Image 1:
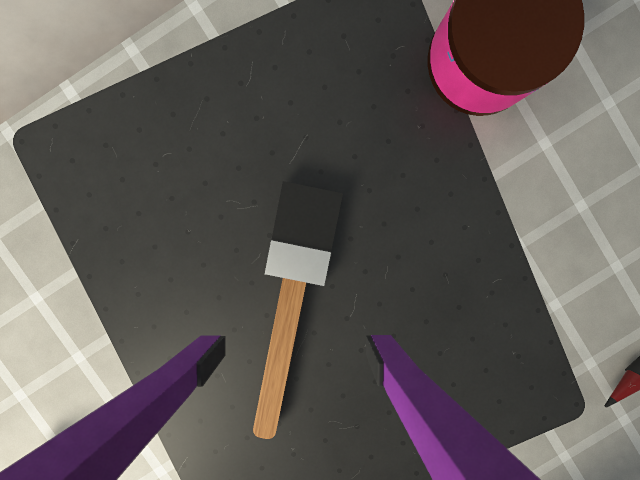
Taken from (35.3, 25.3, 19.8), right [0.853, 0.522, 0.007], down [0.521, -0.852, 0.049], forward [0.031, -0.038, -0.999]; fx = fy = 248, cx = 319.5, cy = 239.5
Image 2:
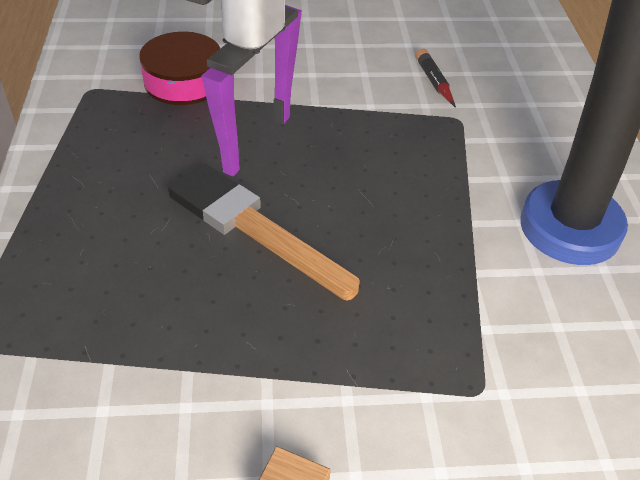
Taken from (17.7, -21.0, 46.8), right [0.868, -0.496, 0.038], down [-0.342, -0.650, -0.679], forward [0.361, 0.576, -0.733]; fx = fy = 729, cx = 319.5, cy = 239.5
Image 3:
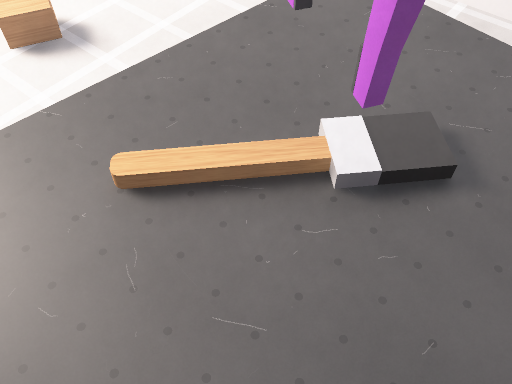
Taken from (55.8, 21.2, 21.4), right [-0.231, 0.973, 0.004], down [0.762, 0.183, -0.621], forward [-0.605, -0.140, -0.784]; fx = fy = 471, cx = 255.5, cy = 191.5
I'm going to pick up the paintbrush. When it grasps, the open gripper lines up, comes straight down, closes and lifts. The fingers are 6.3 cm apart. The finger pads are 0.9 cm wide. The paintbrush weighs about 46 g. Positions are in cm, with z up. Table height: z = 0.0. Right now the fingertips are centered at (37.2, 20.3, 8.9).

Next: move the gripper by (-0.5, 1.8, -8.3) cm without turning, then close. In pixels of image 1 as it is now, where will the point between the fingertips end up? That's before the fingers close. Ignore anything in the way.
(311, 272)

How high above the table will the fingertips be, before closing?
0.6 cm

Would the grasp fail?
Yes.

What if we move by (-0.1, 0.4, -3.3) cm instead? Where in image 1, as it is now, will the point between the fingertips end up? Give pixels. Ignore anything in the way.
(303, 311)

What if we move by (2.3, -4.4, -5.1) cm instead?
(298, 382)

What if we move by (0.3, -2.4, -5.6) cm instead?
(288, 337)

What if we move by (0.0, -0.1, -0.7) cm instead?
(296, 339)
